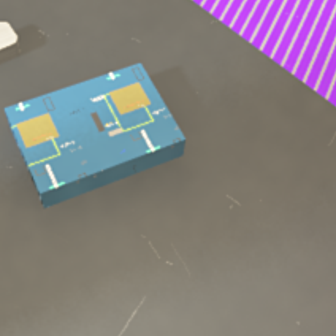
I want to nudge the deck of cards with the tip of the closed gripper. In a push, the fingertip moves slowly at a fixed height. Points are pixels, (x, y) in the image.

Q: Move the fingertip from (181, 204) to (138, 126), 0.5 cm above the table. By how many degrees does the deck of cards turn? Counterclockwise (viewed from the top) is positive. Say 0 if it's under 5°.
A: 27
